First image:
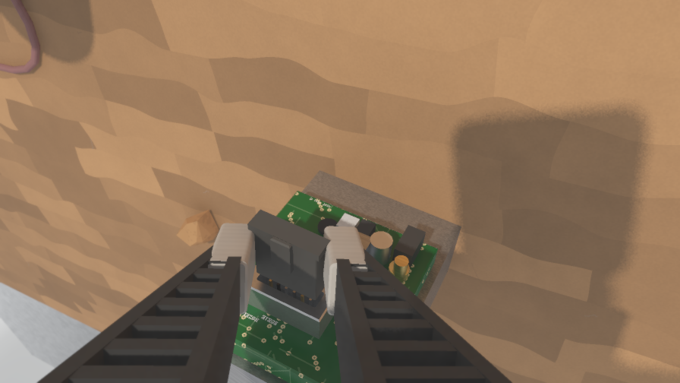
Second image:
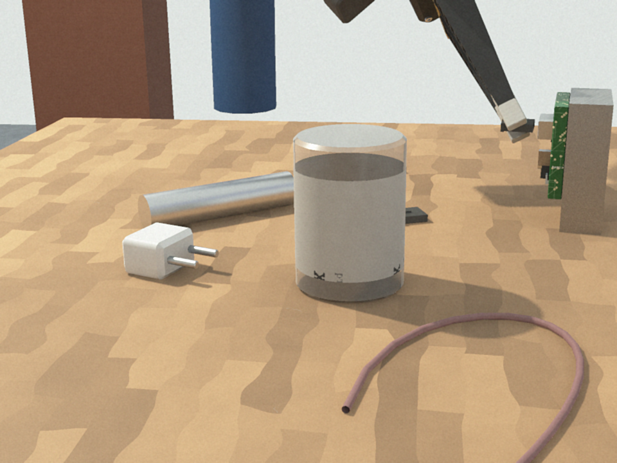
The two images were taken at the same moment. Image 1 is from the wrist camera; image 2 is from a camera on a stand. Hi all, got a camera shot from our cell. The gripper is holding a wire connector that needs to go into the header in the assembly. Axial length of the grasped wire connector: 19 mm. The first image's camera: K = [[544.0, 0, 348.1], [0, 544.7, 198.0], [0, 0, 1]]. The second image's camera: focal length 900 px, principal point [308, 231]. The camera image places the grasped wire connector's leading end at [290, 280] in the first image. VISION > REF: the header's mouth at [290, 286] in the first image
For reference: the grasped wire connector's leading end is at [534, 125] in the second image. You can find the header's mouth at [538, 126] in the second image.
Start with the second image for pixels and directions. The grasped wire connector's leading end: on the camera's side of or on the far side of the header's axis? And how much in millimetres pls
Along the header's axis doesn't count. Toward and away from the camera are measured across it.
0 mm
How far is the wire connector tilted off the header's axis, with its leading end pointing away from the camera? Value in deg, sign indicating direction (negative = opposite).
0
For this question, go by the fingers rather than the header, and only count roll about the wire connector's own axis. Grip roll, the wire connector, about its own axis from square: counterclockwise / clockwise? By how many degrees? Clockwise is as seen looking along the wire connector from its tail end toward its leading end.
Clockwise, 30°
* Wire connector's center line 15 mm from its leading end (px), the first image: [288, 243]
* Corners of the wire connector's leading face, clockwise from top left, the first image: [266, 259], [324, 287], [315, 301], [255, 272]
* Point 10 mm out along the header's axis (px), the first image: [289, 263]
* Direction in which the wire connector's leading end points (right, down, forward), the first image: [-0.06, 0.69, 0.72]
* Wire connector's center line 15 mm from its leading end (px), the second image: [509, 124]
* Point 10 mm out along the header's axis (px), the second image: [522, 125]
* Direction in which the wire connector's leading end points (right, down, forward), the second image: [0.96, 0.08, -0.28]
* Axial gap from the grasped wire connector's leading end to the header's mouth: 3 mm
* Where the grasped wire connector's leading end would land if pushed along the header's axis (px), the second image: [538, 126]
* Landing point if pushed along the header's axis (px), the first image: [290, 286]
